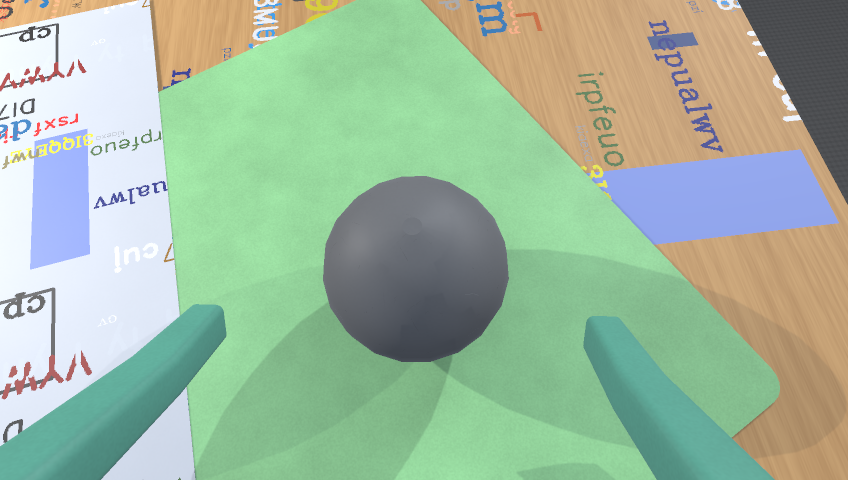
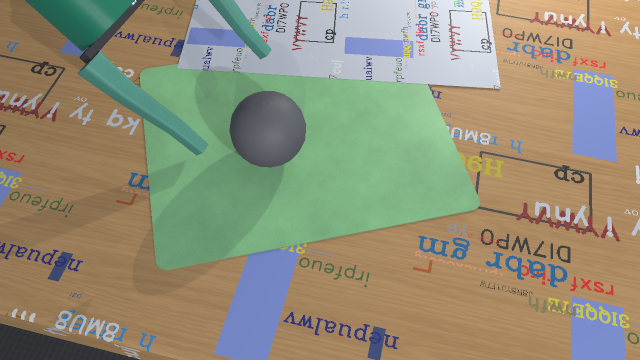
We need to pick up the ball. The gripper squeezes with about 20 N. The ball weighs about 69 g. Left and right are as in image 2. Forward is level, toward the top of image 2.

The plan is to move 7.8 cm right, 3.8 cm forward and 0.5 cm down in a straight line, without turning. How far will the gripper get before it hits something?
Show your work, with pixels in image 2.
Path of the gripper's tip: [236, 99] to [335, 69]
Height above the table: 5.2 cm to 4.7 cm
After 3.3 cm, a finger hits the ball at [243, 133].
Answer: About 3.3 cm
